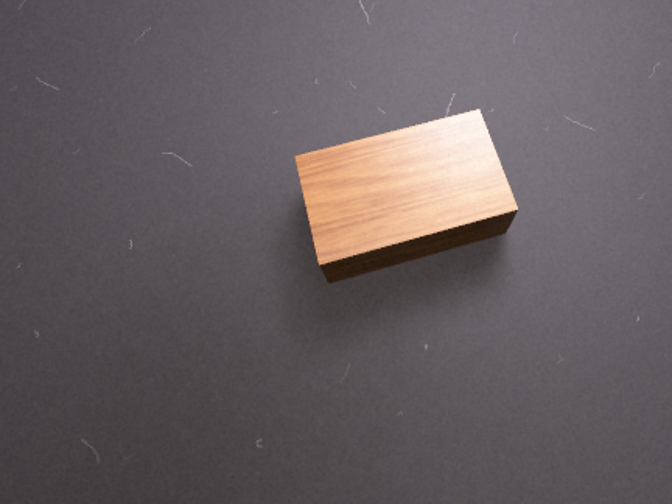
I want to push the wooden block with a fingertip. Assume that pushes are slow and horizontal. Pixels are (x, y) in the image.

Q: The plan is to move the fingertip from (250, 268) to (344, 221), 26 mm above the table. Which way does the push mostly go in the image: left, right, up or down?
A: right

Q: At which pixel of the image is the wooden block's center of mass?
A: (404, 196)

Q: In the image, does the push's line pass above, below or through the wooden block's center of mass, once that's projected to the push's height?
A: Through it

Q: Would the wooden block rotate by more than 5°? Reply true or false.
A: false
